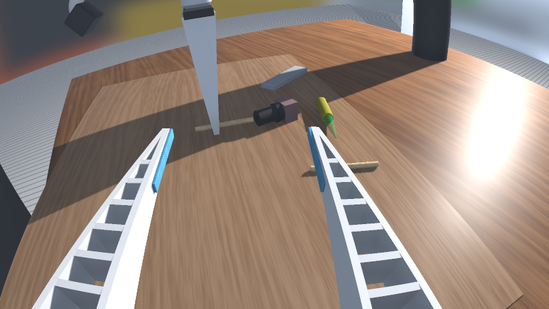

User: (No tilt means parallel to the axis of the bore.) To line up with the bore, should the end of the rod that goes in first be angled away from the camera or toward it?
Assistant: away

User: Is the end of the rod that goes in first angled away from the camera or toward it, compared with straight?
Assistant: toward

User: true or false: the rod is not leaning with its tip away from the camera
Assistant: true

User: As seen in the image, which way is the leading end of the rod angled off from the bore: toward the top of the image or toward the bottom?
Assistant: bottom
